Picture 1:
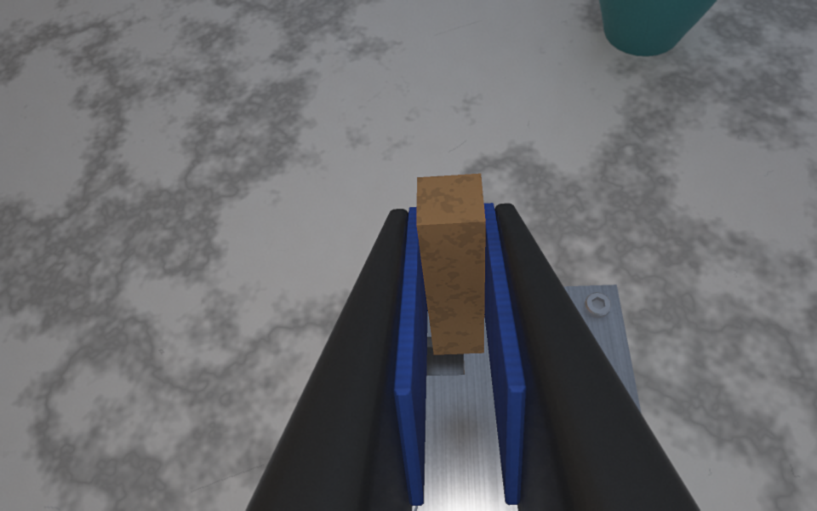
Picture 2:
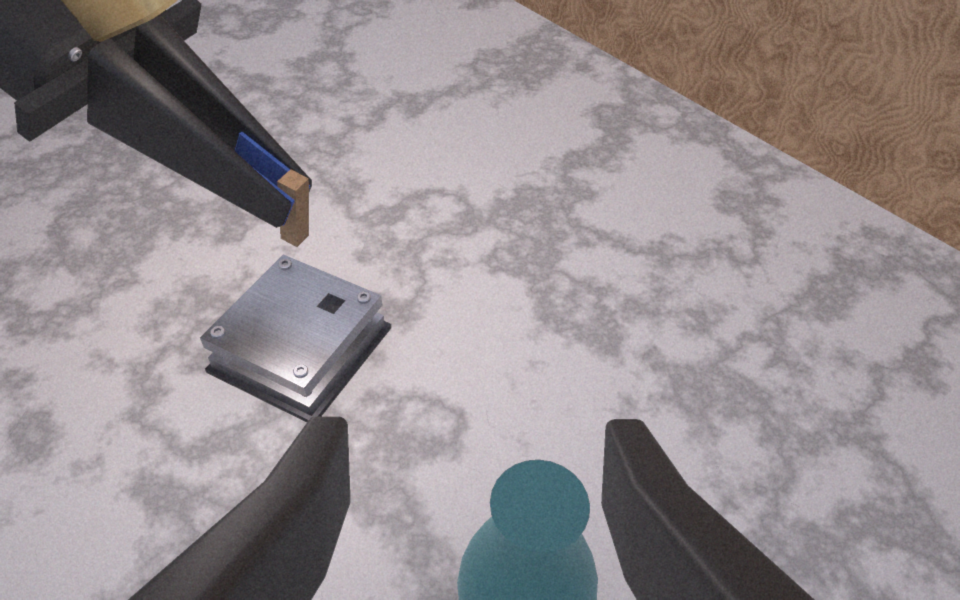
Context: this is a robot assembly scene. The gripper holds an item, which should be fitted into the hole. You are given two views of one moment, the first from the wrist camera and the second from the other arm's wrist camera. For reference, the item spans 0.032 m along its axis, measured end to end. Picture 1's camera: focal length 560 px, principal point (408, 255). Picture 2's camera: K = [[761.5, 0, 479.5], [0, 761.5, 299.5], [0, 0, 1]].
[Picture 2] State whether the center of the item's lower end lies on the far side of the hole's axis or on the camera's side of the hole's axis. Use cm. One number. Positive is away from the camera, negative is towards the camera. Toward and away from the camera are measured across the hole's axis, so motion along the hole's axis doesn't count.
0.4
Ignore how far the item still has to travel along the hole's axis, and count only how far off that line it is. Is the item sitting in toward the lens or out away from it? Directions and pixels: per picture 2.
out
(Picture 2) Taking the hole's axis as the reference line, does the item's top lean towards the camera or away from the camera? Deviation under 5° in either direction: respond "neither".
towards
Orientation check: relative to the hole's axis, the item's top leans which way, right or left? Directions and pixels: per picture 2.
right
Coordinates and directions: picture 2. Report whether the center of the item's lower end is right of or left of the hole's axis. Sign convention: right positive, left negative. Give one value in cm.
-0.9
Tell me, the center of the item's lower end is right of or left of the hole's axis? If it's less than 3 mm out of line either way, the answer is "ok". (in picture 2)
left
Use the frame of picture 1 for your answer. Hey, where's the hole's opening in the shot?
(443, 355)
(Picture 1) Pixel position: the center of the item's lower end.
(457, 332)
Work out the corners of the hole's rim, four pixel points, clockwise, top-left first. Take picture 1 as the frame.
(423, 337), (462, 336), (464, 374), (424, 375)
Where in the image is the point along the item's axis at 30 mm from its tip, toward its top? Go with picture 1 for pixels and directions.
(450, 208)
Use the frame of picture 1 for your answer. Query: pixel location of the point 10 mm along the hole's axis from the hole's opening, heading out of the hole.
(441, 340)
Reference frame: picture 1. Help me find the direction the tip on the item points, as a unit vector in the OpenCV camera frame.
[0.10, 0.62, 0.78]
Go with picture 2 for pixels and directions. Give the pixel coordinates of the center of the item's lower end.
(294, 237)
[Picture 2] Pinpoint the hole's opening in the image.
(331, 303)
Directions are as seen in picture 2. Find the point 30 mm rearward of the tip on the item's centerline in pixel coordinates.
(293, 183)
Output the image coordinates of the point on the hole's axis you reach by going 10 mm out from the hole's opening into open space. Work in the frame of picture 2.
(328, 287)
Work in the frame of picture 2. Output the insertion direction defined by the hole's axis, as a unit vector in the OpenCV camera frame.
[-0.01, 0.67, 0.74]
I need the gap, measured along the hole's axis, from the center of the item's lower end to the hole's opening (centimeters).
3.9 cm
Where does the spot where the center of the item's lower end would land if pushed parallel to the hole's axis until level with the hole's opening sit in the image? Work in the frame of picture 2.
(309, 301)
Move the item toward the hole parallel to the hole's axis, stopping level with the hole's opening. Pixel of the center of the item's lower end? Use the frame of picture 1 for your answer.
(460, 393)
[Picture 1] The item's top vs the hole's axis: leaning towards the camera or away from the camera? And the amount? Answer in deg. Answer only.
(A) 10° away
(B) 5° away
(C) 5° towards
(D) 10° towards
A
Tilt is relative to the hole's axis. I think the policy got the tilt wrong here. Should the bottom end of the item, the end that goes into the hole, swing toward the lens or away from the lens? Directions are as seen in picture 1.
away
